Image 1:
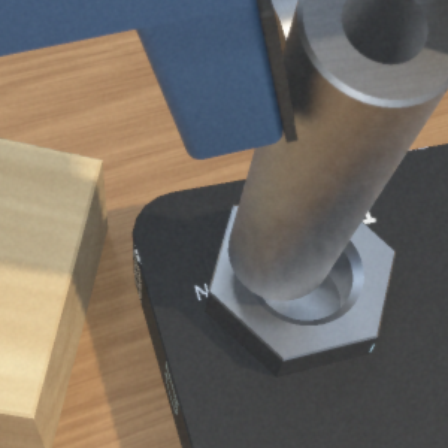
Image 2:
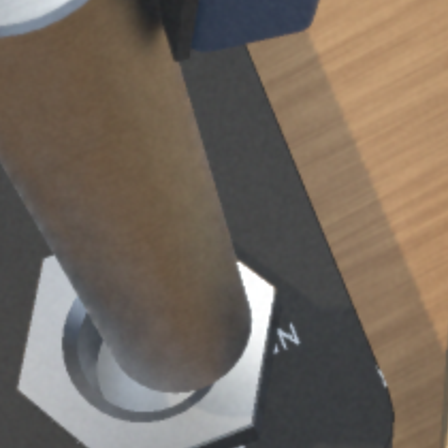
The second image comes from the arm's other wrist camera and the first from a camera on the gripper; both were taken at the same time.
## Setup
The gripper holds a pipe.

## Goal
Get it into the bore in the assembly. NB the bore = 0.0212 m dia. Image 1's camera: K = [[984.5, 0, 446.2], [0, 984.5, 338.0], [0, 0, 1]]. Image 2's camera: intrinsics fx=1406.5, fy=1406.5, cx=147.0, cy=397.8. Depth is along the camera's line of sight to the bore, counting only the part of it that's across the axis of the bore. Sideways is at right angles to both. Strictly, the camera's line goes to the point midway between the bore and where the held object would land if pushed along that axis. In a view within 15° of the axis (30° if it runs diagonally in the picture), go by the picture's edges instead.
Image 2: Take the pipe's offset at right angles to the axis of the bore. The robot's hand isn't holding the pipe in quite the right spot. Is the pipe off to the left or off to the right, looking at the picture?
It's off to the right.
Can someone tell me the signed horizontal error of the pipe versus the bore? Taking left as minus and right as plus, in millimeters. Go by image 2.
+5.5 mm
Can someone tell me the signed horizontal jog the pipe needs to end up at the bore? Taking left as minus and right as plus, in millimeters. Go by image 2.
-5.5 mm
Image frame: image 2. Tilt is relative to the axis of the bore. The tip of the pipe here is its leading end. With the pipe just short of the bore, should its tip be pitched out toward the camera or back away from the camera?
Back away from the camera
